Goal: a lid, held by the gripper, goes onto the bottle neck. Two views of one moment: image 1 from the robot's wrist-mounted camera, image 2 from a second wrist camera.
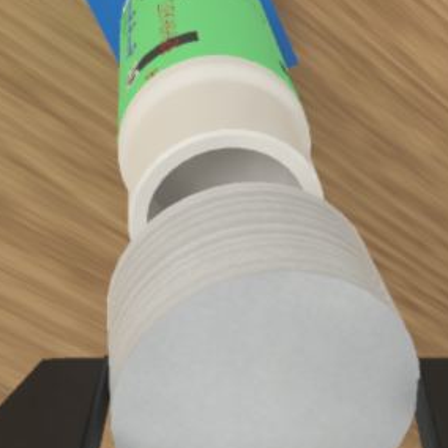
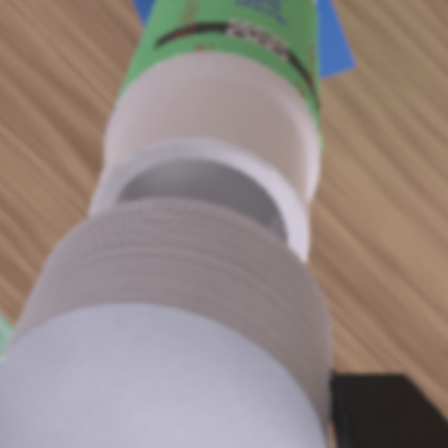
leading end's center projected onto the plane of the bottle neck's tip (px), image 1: (228, 221)
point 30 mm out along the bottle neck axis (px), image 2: (171, 380)
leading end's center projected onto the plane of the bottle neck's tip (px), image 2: (196, 237)
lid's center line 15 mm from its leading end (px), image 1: (260, 371)
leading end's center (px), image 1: (242, 299)
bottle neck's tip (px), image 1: (228, 220)
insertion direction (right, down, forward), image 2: [0.13, -0.35, 0.93]
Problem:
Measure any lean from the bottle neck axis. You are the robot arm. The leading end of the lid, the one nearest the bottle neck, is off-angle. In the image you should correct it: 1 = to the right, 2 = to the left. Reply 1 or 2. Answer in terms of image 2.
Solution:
2
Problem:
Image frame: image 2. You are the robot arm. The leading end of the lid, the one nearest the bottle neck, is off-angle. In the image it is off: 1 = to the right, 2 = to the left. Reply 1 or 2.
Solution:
1
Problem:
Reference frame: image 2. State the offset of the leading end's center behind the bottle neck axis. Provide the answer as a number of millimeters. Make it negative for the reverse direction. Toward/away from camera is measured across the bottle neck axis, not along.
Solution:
-0.2
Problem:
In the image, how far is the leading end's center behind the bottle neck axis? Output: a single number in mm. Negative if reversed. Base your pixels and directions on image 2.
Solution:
-0.2
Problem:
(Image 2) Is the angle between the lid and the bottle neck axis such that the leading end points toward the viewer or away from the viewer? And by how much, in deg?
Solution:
toward, 0.5 deg
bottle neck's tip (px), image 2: (196, 238)
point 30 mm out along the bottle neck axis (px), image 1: (250, 342)
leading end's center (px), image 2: (180, 327)
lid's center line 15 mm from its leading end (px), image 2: (160, 411)
